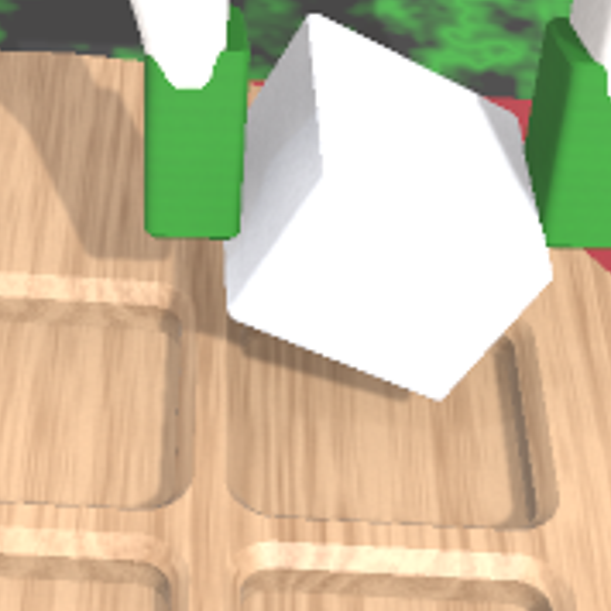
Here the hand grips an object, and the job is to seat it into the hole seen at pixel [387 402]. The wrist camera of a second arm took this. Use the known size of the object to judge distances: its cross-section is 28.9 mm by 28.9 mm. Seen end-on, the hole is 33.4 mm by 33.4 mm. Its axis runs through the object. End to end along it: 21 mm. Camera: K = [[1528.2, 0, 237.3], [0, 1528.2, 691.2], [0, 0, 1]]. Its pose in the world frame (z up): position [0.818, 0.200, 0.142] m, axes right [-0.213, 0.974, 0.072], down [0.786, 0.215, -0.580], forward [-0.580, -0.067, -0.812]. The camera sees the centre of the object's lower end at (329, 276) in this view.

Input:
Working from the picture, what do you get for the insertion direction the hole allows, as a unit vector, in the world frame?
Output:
[0.00, 0.00, -1.00]
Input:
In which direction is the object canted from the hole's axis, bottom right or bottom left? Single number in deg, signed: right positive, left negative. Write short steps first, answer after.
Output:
Bottom at (329, 276)
20 mm back along its center line: (427, 147)
If it were straight, that would be at (351, 126)
The difference has a component of 78.0 px right
At about 9.32 px/mm, that's 78.0 / 9.32 = 8.4 mm
Its rear end leans asin(8.4 / 20) = 25° that way, so its bottom points left
=> -25
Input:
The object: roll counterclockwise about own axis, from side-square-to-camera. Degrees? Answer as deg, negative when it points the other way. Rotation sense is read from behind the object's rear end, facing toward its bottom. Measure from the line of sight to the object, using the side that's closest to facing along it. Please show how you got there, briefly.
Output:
Across its bottom, its midline runs from (224, 231) to (427, 318)
Square to the camera, that would run from (234, 200) to (422, 351)
So it's rolled about 27° counterclockwise
=> 27
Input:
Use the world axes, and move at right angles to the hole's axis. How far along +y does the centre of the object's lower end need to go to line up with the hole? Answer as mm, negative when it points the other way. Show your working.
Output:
Move right ≈ 9.2 mm, along [-0.05, 1.00, 0.00]
Move to the far side ≈ -12.5 mm, along [-1.00, -0.05, 0.00]
y: 9.2 × 1.0 + -12.5 × -0.05 = 9.8 mm
=> 9.8
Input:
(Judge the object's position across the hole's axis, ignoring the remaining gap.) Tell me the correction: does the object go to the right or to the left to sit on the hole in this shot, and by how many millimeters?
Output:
To the right, 9.2 millimeters
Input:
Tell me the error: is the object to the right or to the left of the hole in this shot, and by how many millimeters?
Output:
To the left, 9.2 millimeters
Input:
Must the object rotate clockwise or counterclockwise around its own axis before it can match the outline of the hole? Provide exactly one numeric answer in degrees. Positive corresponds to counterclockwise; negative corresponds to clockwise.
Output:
-3
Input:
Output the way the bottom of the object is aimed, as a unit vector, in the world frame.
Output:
[0.09, -0.41, -0.91]
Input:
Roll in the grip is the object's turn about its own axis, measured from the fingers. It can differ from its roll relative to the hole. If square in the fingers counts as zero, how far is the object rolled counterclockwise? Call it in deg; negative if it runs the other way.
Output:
0
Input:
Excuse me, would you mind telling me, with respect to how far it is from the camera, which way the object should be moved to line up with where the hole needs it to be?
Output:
Nearer the camera
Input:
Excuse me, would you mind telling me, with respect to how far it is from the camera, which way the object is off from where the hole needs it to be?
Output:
Too far from the camera
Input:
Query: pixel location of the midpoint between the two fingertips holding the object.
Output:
(382, 216)
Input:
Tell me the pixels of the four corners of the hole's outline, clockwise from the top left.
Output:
(243, 298), (515, 315), (545, 518), (242, 501)
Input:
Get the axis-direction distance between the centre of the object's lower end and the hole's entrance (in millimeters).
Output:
6.4
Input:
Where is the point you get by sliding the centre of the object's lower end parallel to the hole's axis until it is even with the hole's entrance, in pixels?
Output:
(322, 318)
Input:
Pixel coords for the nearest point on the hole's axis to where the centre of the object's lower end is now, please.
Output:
(395, 361)
